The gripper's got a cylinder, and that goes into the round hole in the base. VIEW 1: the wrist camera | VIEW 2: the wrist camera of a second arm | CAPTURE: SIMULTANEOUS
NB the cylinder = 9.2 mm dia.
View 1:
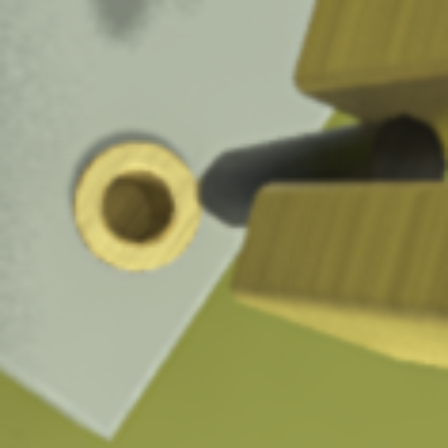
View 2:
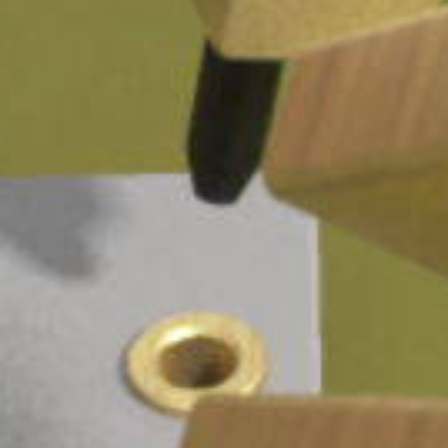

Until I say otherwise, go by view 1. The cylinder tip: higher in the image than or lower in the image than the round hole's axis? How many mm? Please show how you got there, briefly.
Tip at (215, 192), round hole at (139, 205)
Gap along the axis ≈ 24.2 mm
Pushed straight in, it lands at (168, 206)
Its miss has a component of 0.6 px toward the bottom of the picture
Scale that way ≈ 7.41 px/mm
Offset = 0.6 / 7.41 = 0.1 mm
Final answer: 0.1 mm lower
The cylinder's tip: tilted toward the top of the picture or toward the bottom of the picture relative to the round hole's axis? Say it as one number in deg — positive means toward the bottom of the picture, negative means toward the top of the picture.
1
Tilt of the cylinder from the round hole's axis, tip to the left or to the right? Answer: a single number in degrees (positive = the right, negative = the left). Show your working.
Tip at (215, 192)
30 mm back along its center line: (365, 167)
If it were straight, that would be at (294, 168)
The difference has a component of 74.9 px to the right
At about 9.56 px/mm, that's 74.9 / 9.56 = 7.8 mm
Its tail end leans asin(7.8 / 30) = 15° that way, so its tip points to the left
Final answer: -15
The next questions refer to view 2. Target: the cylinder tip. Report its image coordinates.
(216, 193)
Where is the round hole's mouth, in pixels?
(196, 357)
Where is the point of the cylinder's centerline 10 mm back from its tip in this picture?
(231, 117)
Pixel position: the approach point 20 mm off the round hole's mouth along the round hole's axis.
(188, 234)
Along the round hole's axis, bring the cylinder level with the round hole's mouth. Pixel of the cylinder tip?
(223, 345)
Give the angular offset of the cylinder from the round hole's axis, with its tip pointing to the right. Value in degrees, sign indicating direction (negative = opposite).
-13
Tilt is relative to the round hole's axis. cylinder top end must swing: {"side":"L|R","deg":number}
{"side":"L","deg":13}
